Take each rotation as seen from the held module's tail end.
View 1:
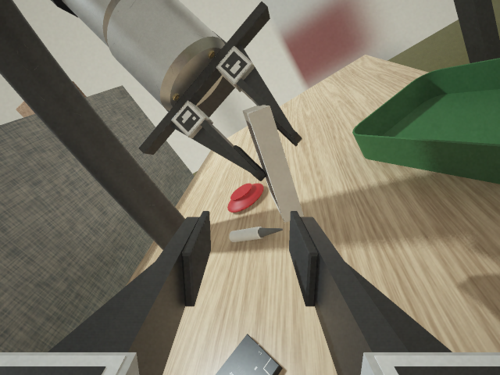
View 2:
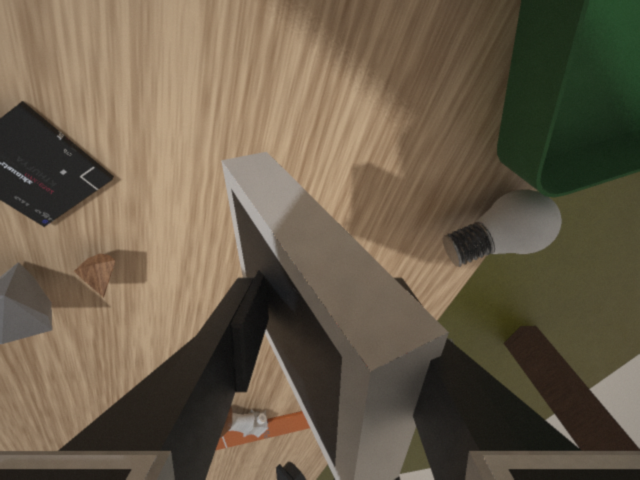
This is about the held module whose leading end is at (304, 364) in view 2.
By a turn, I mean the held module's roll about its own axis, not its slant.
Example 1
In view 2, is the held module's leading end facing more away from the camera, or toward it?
Away
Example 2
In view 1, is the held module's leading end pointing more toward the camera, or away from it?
Toward
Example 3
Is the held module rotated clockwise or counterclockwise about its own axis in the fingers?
Counterclockwise
